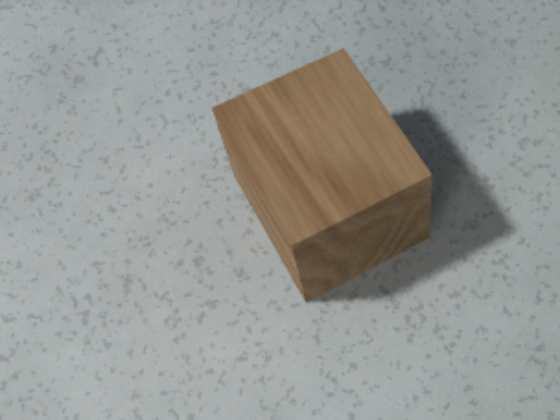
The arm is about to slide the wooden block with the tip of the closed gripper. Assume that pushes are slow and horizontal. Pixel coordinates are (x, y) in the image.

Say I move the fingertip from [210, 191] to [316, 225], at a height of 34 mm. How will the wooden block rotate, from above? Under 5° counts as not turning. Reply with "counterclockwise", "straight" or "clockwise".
counterclockwise
